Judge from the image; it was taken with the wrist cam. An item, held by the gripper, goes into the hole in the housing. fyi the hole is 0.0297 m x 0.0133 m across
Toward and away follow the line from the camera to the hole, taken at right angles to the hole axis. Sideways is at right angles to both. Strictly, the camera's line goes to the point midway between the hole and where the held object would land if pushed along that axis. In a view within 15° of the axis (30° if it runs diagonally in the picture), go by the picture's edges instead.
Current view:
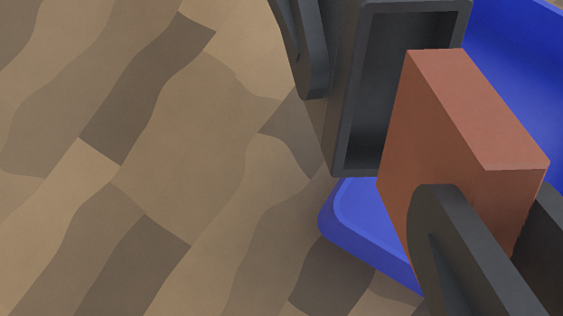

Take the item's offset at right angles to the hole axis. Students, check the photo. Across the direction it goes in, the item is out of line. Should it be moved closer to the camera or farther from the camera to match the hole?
Farther

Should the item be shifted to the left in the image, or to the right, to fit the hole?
It should be shifted to the left.

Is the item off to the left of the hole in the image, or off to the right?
It's off to the right.

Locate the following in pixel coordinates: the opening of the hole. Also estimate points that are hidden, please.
[396, 96]

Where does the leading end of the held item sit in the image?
[414, 119]

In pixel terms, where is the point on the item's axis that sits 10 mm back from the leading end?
[435, 155]

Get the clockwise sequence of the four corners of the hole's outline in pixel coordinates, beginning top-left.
[373, 13], [459, 10], [416, 167], [342, 169]

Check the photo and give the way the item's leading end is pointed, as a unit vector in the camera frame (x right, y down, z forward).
[-0.02, -0.65, 0.76]

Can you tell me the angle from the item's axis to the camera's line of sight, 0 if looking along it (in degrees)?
38

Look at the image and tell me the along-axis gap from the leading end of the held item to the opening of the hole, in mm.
9.4

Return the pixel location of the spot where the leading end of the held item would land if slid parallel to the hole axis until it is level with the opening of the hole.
[397, 89]

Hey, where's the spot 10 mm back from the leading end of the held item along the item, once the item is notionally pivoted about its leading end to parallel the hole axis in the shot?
[435, 155]
